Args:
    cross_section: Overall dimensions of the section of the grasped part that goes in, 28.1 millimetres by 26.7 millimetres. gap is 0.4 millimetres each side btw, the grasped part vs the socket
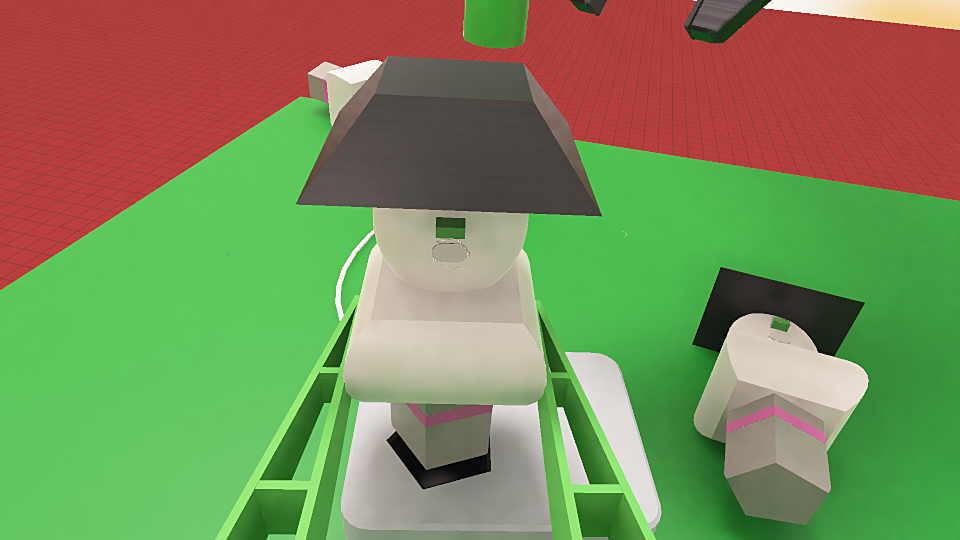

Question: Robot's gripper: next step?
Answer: It's lined up and straight, so guide it straight in.
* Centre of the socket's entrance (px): (443, 441)
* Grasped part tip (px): (444, 429)
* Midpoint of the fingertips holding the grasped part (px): (448, 305)
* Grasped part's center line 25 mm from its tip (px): (446, 366)
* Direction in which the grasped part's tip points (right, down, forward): [-0.06, 0.81, 0.59]
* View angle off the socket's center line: 37°
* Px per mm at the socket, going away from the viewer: 2.9
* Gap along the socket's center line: 6 mm
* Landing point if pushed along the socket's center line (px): (443, 442)
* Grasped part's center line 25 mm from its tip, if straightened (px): (446, 366)
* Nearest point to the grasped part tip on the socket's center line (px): (444, 428)
